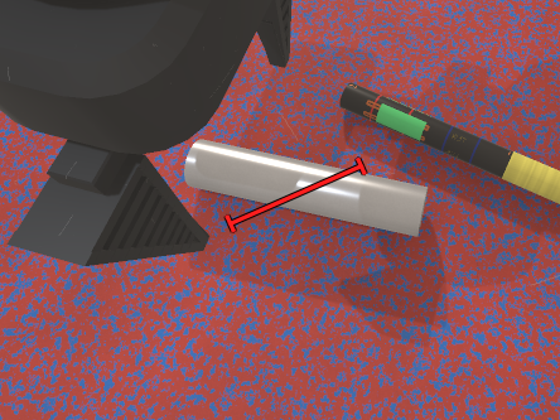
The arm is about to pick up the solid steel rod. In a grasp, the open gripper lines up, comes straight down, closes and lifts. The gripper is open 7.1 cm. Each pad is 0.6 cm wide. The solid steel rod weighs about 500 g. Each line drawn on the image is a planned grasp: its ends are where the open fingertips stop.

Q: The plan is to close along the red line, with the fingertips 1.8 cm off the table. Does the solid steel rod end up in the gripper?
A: No
